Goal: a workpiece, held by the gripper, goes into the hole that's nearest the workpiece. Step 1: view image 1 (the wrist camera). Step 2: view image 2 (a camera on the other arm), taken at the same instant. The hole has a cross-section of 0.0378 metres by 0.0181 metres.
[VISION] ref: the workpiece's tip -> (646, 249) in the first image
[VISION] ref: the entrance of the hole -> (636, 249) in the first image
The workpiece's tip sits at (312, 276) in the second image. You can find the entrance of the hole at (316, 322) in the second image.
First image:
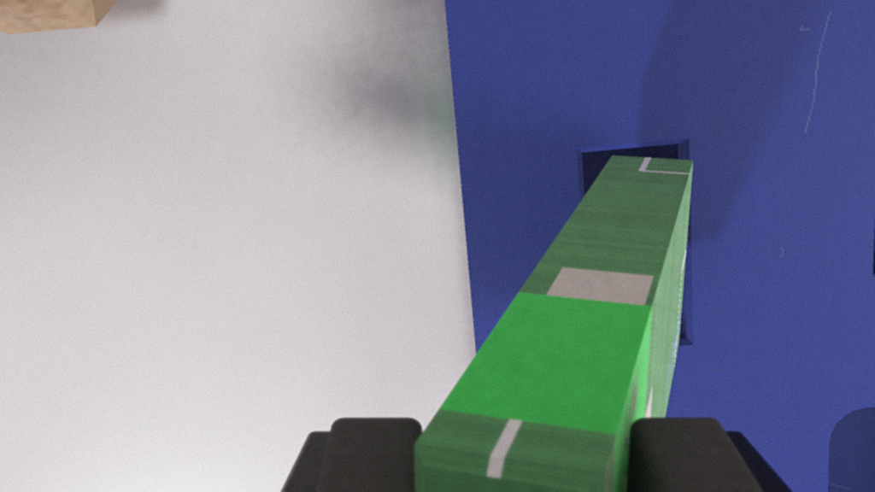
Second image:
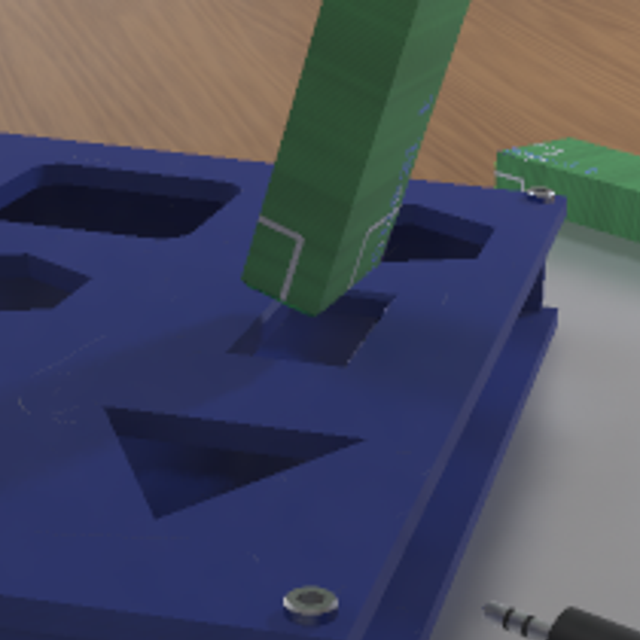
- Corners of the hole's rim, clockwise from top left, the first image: (582, 153), (683, 144), (688, 340), (592, 348)
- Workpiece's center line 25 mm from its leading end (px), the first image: (629, 297)
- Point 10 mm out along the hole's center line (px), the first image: (648, 265)
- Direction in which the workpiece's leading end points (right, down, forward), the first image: [0.30, -0.28, 0.91]
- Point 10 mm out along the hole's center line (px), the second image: (316, 264)
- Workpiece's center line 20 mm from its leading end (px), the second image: (348, 164)
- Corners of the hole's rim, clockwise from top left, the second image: (294, 284), (391, 295), (341, 364), (233, 351)
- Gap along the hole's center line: 8.7 mm
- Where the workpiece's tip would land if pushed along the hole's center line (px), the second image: (312, 326)
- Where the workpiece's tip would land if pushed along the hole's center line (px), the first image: (636, 236)

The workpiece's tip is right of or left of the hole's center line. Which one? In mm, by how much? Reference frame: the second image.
0.7 mm left

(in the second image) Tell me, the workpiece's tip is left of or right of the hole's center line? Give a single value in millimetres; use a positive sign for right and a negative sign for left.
-0.7

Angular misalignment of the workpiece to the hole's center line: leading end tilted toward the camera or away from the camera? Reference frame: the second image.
Away

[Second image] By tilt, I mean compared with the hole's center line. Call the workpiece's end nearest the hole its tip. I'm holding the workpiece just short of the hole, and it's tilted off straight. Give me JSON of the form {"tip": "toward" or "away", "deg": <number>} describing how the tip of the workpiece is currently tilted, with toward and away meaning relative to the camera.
{"tip": "away", "deg": 5.3}

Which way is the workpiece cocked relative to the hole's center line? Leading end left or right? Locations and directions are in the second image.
Left

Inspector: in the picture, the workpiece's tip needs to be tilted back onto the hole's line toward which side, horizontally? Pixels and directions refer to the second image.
Right

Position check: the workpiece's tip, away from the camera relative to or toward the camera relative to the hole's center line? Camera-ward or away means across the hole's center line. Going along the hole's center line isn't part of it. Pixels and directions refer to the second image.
Toward

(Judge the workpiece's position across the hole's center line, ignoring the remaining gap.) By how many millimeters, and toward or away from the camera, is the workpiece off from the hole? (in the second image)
2.4 mm toward the camera.

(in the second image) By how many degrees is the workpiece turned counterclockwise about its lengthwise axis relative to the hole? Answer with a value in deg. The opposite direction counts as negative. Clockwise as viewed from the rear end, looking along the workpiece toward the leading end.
-5.4

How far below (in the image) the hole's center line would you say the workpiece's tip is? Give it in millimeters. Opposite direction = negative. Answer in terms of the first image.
-2.5
